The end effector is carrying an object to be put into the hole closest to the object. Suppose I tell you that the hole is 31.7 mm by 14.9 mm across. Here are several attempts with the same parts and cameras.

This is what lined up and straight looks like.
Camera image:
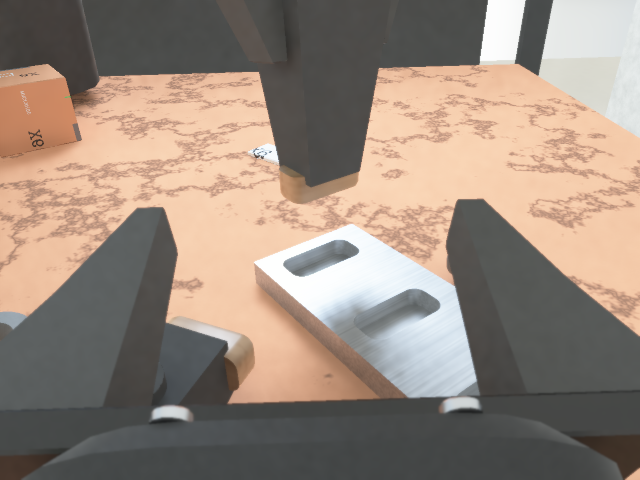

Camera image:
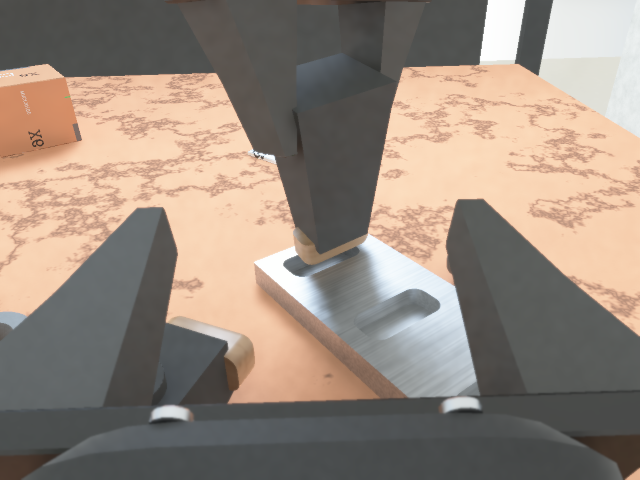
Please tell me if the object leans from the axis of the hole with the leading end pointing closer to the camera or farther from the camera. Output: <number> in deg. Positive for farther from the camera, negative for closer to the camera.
+9

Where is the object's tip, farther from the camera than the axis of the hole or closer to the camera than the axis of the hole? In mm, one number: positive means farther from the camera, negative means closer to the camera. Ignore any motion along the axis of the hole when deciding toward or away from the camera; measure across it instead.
+4.7

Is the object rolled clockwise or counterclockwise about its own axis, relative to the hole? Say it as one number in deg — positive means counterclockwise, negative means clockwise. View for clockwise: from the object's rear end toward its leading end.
-6

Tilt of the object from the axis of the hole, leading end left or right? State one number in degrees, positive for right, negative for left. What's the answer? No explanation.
+2

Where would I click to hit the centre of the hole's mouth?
[321, 257]

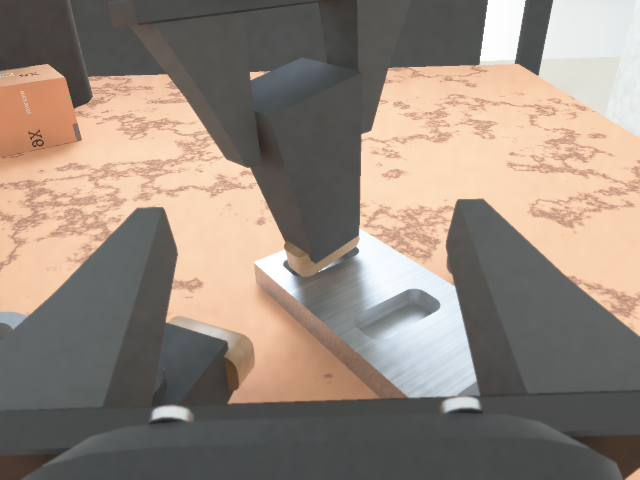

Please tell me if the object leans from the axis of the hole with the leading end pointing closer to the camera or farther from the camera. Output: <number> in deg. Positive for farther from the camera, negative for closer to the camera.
+6

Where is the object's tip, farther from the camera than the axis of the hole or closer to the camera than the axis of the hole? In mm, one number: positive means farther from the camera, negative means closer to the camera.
-2.0

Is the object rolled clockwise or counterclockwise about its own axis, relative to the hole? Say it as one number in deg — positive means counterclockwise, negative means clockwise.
+2

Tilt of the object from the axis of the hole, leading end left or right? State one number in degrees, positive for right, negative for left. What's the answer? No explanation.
+9

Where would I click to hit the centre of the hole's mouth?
[321, 257]

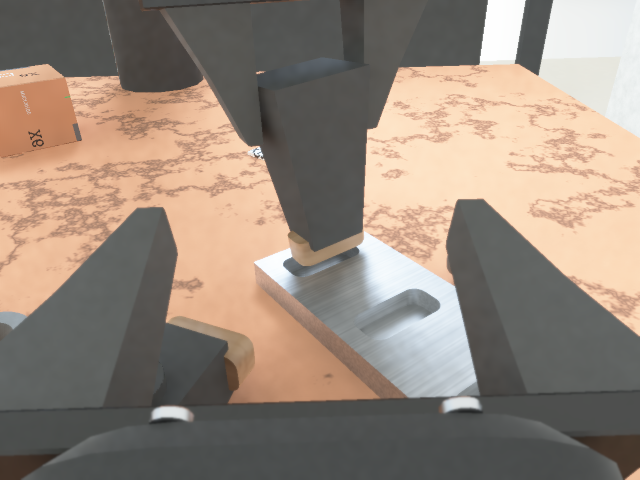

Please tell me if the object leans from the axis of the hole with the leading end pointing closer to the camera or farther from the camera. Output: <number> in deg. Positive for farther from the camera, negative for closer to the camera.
-2

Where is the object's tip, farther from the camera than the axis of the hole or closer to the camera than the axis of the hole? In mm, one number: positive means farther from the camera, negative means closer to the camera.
+2.2

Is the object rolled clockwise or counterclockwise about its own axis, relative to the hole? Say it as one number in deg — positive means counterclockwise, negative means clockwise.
-6

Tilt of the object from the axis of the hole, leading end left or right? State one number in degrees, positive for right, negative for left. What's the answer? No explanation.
+7

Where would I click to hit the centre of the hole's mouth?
[321, 257]

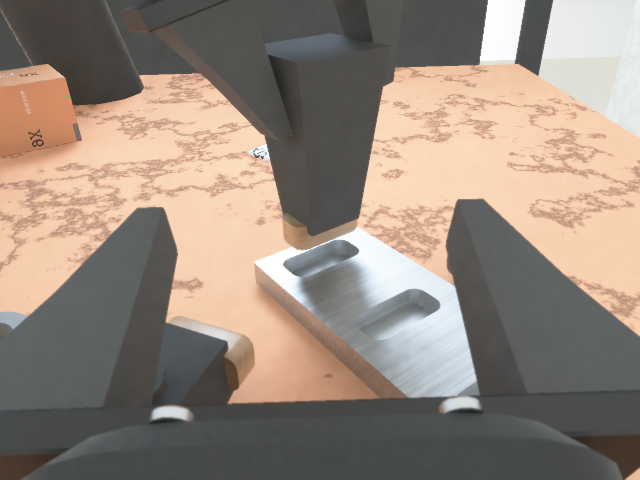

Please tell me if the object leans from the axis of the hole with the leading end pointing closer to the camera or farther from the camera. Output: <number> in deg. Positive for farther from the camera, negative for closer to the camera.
0

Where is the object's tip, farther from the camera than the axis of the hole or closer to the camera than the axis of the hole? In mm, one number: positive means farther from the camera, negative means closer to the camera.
-0.3

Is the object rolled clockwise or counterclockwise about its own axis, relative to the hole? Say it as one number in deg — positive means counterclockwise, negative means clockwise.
0

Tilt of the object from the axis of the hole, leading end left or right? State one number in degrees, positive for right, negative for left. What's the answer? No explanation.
0

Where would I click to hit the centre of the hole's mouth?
[321, 257]

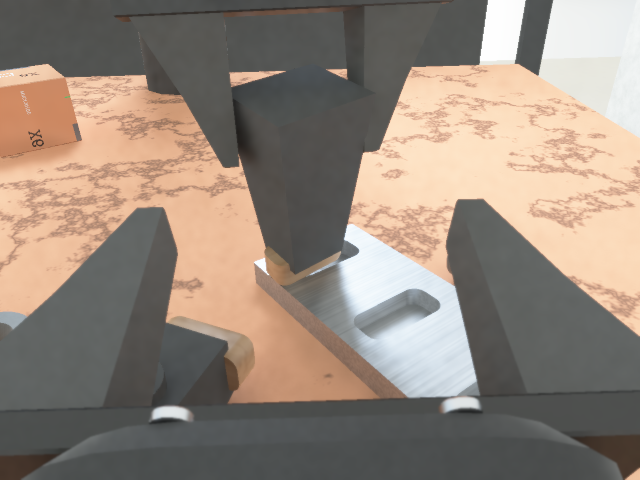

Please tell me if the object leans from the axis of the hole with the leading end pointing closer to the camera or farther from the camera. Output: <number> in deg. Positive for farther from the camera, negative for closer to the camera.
+8

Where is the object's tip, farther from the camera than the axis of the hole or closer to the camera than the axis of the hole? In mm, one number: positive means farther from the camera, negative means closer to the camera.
-6.7

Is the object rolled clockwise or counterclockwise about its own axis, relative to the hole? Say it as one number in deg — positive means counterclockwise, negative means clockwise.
+1

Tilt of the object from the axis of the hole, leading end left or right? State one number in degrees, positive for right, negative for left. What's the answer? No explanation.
0

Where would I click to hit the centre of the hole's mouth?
[321, 257]

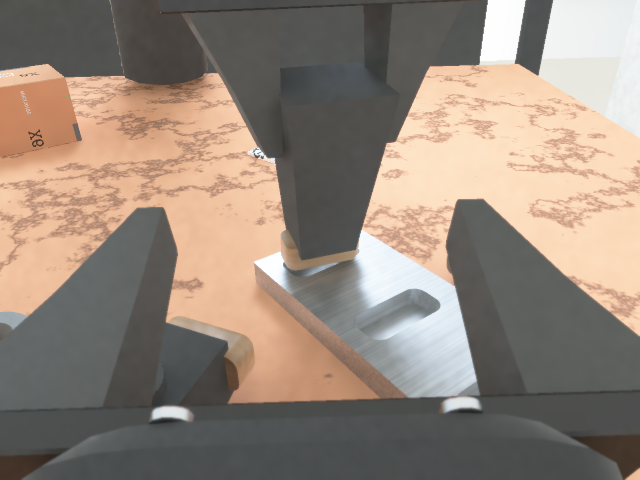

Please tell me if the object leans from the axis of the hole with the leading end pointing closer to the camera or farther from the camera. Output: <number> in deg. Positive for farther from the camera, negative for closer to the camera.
+6

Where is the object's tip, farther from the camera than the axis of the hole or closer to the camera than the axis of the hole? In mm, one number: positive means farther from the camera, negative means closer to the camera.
-2.3

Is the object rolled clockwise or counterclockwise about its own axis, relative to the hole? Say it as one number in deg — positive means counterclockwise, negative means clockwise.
-16

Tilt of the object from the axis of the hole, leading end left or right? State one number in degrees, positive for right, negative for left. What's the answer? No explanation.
-3

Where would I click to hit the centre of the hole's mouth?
[321, 257]

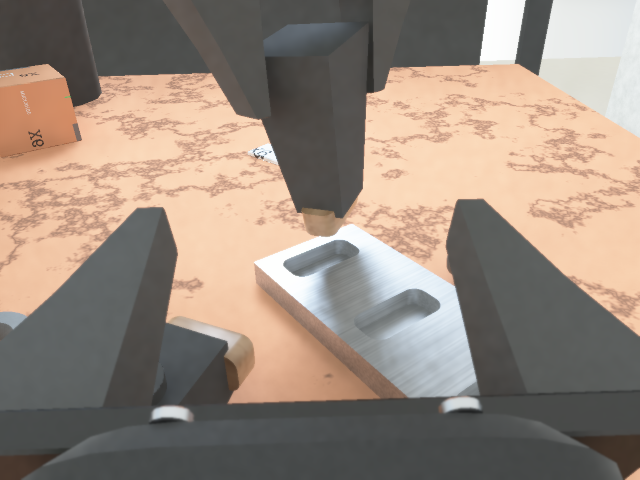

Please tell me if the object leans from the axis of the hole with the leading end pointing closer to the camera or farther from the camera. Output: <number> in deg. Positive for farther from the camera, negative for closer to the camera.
+5

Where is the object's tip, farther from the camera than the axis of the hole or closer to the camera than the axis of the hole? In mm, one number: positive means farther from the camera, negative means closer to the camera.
+9.7

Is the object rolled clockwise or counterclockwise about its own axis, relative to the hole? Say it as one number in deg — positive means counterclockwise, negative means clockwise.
+29

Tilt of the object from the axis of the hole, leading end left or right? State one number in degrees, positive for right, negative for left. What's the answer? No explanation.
+7

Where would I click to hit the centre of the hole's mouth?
[321, 257]
